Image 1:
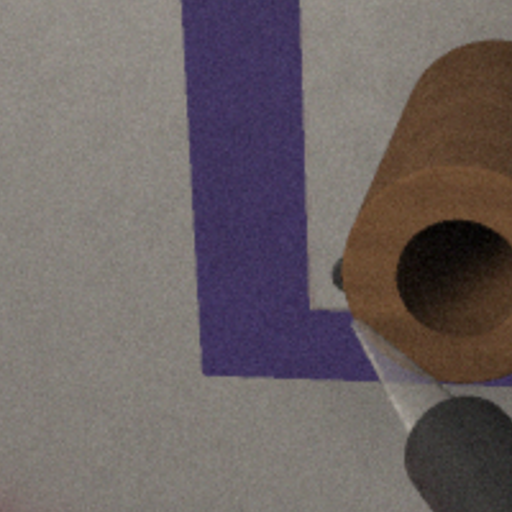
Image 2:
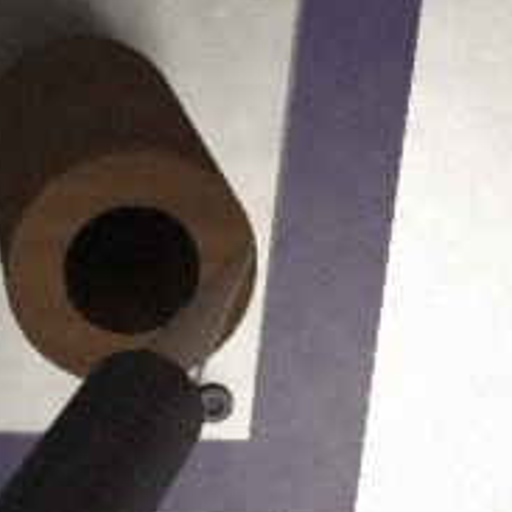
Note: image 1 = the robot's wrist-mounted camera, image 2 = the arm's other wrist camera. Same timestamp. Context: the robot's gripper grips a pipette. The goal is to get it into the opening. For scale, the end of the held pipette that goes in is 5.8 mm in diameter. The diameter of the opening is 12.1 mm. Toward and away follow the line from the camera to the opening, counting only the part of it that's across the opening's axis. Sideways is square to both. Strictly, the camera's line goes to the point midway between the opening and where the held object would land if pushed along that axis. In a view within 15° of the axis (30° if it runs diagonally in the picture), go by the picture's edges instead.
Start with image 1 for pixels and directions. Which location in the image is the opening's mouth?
(459, 279)
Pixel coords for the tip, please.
(358, 324)
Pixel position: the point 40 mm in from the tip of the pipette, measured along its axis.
(492, 489)
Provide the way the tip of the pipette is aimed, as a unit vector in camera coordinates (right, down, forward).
[-0.41, -0.29, 0.87]
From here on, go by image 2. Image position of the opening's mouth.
(131, 270)
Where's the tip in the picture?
(246, 253)
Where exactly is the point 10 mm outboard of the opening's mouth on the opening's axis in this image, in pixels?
(146, 309)
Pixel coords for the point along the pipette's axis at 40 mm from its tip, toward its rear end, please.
(110, 456)
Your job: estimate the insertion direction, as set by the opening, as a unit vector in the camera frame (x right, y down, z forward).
[-0.01, -0.31, 0.95]
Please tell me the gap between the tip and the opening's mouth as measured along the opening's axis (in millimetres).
3.9 mm
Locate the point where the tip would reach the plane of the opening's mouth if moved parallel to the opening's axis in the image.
(238, 238)
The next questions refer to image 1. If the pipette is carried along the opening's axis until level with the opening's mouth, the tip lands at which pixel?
(364, 307)
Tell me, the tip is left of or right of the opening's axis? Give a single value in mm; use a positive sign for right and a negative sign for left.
-7.7
